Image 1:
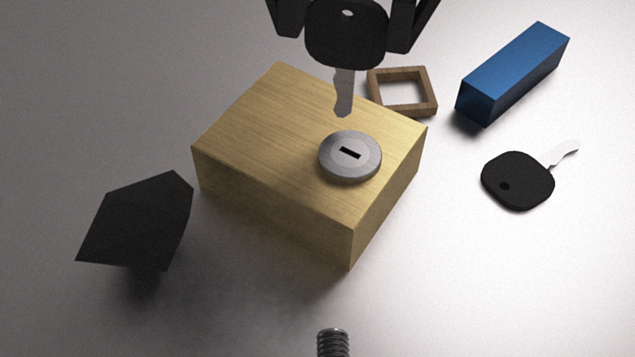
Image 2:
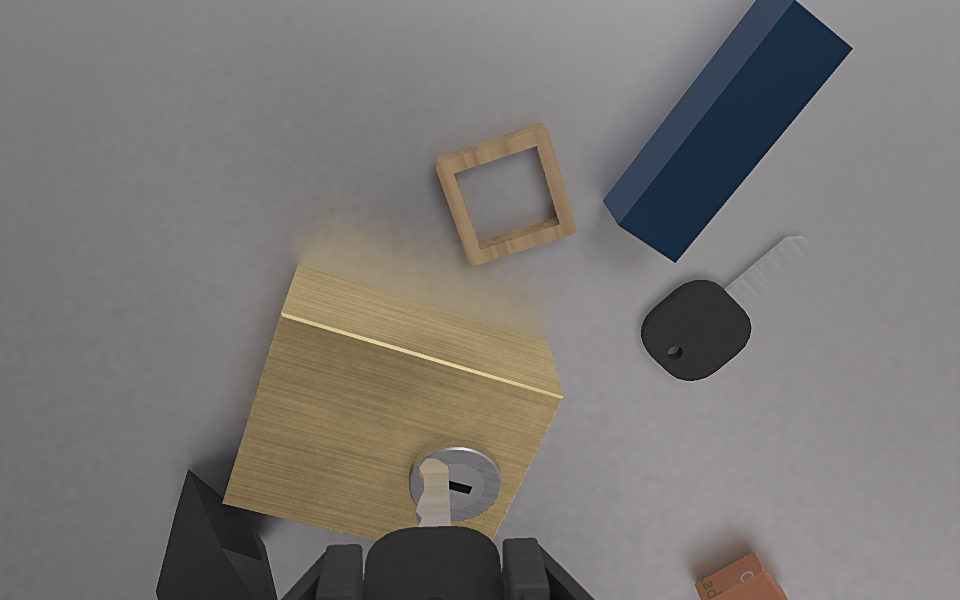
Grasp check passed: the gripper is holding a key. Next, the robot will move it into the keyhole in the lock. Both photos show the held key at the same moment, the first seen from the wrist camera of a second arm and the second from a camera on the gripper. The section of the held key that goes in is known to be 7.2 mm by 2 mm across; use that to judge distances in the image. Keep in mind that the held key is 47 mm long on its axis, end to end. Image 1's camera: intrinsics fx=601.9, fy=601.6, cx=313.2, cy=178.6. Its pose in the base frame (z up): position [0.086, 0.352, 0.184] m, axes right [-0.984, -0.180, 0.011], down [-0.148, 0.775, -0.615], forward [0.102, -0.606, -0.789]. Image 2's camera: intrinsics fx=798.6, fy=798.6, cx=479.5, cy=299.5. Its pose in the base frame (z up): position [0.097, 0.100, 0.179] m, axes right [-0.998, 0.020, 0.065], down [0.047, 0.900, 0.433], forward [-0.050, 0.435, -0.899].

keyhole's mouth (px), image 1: (350, 152)
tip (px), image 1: (340, 115)
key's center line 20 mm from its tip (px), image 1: (343, 71)
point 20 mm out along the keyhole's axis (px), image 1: (353, 110)
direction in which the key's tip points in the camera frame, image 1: [-0.01, 0.61, 0.79]
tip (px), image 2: (431, 462)
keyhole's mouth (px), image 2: (455, 486)
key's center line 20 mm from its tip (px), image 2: (432, 524)
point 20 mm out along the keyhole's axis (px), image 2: (459, 547)
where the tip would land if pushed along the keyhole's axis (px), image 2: (431, 447)
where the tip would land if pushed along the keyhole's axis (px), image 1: (340, 126)

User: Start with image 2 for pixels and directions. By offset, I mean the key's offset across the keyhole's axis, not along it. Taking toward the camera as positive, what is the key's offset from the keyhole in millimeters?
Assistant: 11.3 mm

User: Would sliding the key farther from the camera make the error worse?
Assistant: No

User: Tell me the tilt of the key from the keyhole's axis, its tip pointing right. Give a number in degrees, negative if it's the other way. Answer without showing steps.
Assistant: 0

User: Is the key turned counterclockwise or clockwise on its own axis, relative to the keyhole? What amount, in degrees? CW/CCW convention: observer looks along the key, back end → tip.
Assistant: 20 degrees counterclockwise

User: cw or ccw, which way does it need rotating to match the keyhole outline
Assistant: cw
